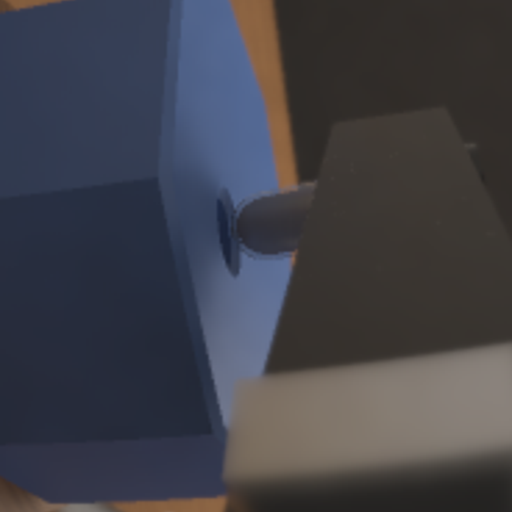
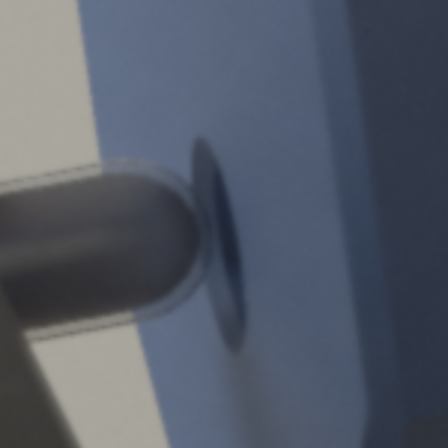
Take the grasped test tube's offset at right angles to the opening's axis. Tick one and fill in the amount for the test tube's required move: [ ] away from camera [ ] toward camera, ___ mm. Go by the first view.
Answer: Toward camera, 1.5 mm
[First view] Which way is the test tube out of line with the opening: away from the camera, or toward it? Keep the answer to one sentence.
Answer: It is out of line away from the camera.
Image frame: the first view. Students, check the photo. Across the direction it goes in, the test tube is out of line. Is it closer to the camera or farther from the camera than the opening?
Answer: Farther
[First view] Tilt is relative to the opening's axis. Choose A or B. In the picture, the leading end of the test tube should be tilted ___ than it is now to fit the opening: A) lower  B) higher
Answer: B
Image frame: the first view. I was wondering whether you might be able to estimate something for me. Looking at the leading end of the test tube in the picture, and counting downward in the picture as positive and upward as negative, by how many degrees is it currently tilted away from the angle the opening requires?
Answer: +3°
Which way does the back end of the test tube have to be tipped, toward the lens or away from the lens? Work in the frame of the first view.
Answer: Away from the lens
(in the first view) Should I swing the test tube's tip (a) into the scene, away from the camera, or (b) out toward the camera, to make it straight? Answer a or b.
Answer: b
